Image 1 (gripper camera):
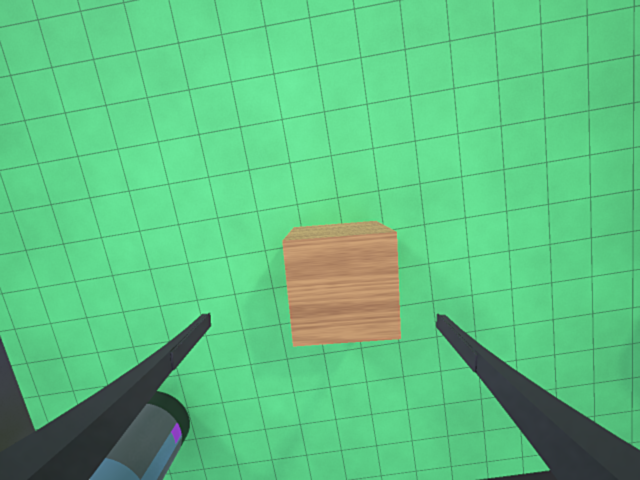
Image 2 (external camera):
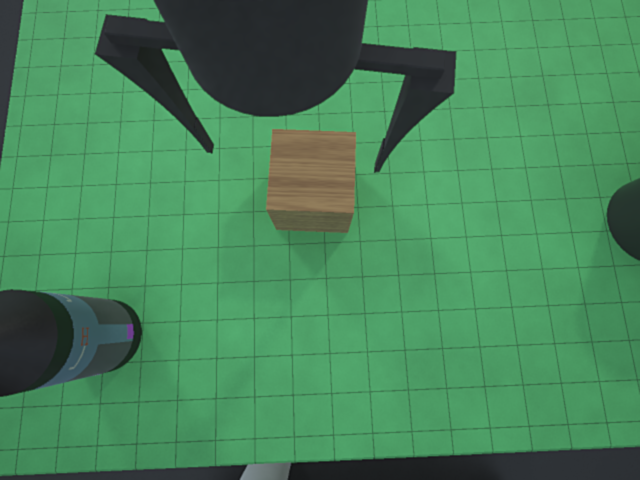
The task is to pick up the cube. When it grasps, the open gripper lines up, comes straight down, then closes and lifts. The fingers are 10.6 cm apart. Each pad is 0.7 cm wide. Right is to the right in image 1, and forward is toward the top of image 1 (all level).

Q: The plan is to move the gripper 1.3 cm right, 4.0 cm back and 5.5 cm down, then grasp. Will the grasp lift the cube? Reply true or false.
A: false
